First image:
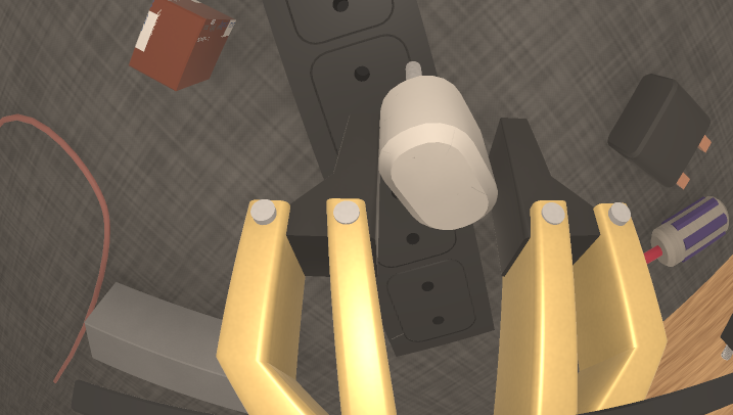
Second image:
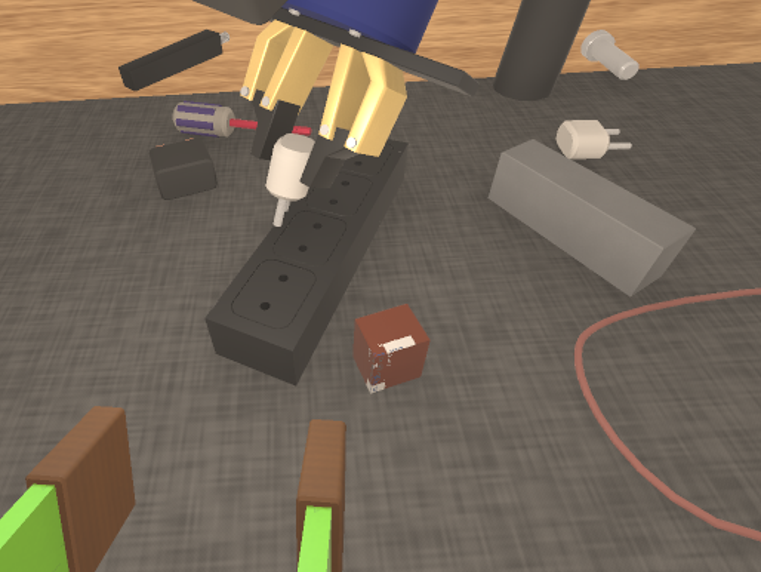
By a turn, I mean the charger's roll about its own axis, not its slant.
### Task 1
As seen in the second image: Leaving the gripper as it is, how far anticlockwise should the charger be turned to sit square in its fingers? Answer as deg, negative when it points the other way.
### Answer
-31
